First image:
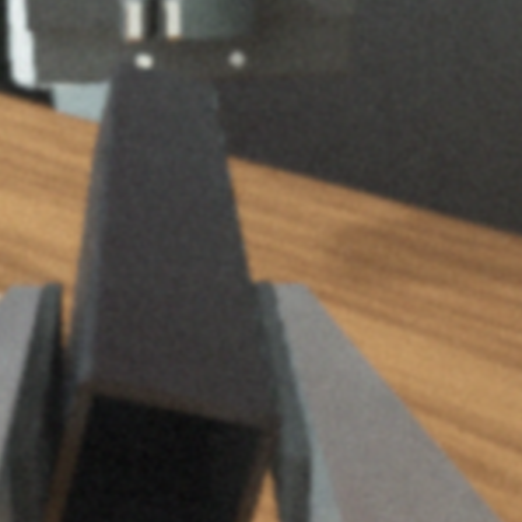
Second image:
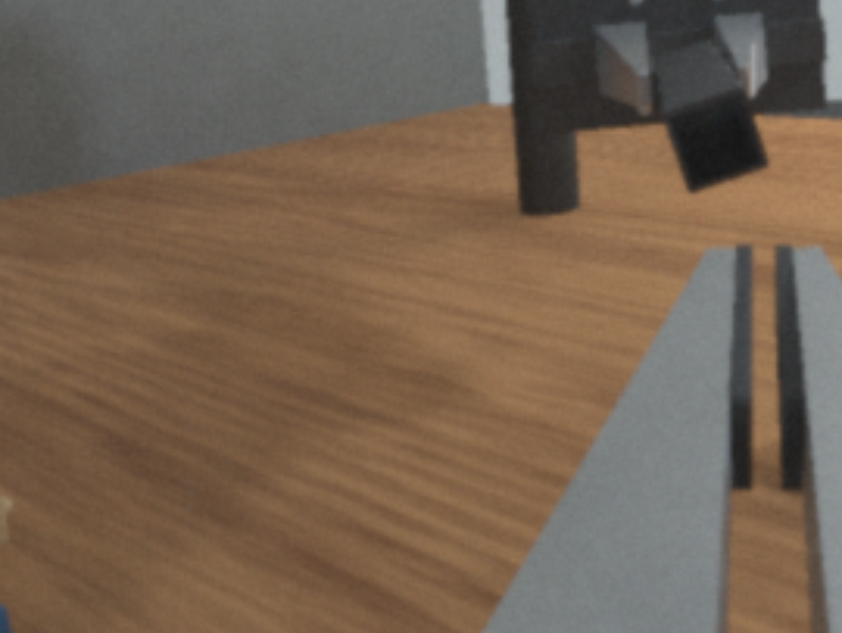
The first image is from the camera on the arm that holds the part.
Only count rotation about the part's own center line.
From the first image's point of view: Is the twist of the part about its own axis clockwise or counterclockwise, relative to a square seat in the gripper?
Clockwise
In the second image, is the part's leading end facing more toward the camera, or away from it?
Toward
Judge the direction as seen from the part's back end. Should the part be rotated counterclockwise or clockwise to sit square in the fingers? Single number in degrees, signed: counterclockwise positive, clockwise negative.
14
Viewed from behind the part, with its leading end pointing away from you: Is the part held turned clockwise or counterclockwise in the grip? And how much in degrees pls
Clockwise, 14°
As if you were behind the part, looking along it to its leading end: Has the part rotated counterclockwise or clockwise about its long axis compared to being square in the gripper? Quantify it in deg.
Clockwise, 14°
